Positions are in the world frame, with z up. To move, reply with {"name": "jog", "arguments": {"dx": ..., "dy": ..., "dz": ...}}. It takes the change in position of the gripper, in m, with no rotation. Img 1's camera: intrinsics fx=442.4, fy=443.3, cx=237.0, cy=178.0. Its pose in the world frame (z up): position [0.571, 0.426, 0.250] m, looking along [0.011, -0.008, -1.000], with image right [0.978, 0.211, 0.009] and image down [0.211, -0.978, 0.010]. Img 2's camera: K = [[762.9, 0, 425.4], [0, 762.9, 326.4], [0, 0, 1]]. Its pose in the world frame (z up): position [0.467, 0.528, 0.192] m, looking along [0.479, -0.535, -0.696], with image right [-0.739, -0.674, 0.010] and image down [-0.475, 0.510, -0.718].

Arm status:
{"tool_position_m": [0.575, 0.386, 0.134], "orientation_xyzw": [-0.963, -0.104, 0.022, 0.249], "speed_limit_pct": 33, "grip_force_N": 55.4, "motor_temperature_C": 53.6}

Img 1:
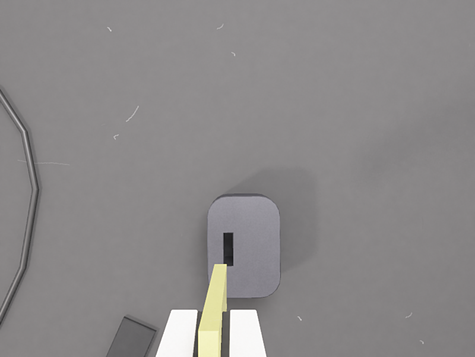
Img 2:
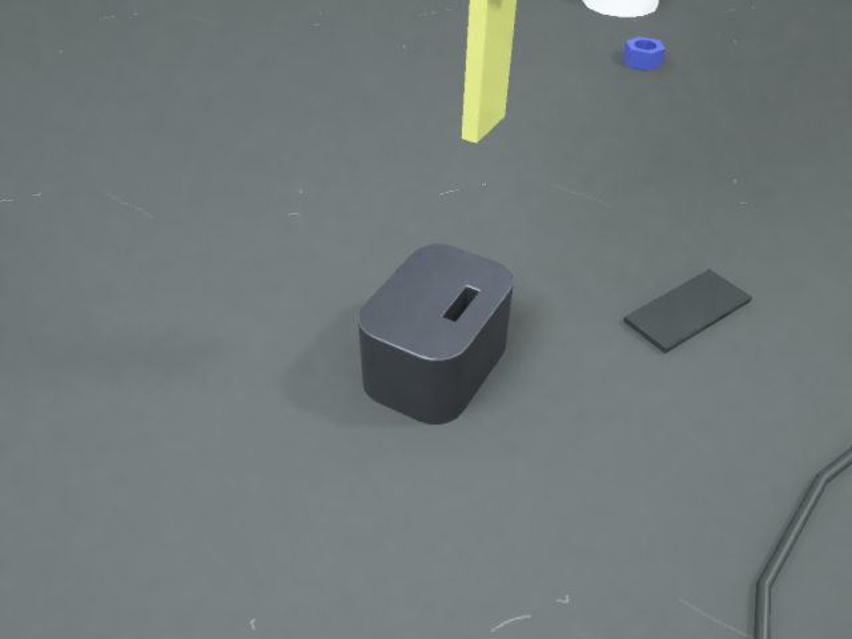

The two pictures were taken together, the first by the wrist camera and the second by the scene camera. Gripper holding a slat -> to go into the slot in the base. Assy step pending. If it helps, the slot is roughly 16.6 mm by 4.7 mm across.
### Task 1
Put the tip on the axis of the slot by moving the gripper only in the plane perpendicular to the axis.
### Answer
{"name": "jog", "arguments": {"dx": 0.001, "dy": 0.003, "dz": 0.000}}
